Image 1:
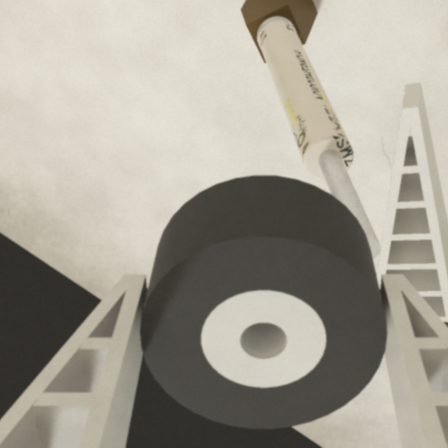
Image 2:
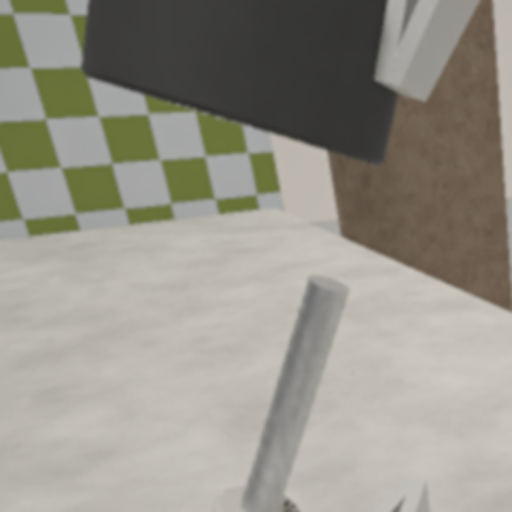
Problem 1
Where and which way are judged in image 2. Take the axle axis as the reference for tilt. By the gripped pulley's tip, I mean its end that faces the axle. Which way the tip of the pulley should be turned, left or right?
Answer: It should be turned to the left.
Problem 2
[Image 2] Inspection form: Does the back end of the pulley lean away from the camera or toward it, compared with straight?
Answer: The back end leans 8.3° away from the camera.
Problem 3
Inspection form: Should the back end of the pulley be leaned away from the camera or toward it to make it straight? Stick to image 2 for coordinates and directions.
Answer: The back end should be leaned 8.3° toward the camera.
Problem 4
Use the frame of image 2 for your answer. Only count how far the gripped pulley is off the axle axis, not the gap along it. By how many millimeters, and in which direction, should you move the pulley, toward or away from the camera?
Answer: 21 mm toward the camera
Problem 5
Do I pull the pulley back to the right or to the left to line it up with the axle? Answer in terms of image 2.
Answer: right
